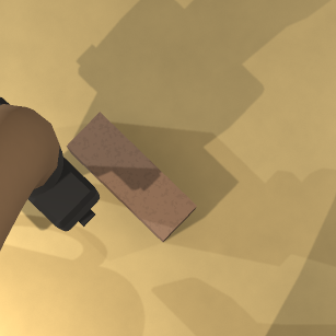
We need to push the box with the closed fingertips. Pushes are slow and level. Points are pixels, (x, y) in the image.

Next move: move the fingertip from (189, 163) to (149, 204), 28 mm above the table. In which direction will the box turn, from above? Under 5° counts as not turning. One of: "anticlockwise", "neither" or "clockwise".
clockwise
